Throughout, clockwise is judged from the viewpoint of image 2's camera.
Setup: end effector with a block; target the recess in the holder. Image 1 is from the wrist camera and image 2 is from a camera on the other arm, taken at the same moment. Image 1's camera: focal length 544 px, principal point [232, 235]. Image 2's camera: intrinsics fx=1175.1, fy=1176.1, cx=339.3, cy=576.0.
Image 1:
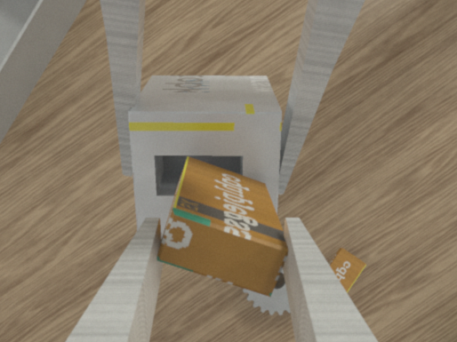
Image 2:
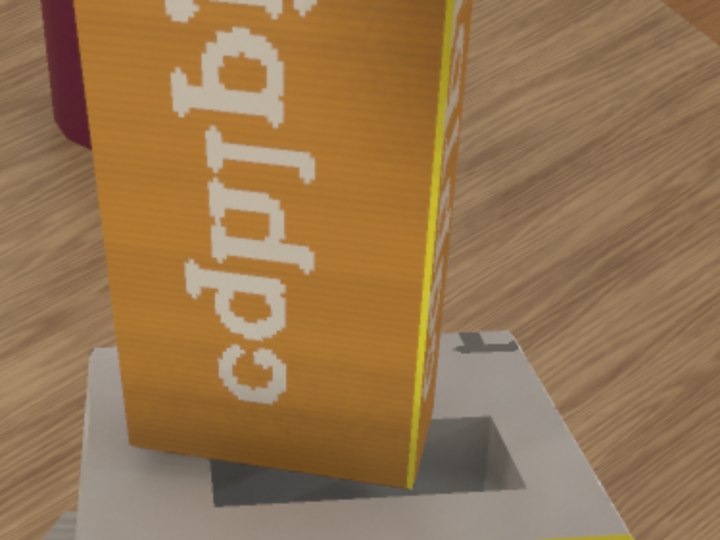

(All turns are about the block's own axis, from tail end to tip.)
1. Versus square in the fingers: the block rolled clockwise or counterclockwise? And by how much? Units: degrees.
clockwise, 19.6°
